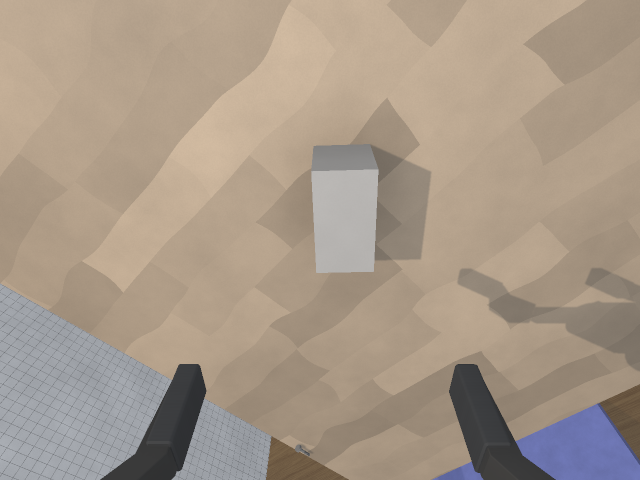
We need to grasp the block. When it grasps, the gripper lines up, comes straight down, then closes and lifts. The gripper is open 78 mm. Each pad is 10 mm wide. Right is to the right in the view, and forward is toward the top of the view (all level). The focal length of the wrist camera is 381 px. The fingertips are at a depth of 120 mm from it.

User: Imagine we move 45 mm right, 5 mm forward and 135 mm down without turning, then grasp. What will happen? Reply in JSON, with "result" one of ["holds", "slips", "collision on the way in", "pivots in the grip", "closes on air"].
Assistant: {"result": "collision on the way in"}
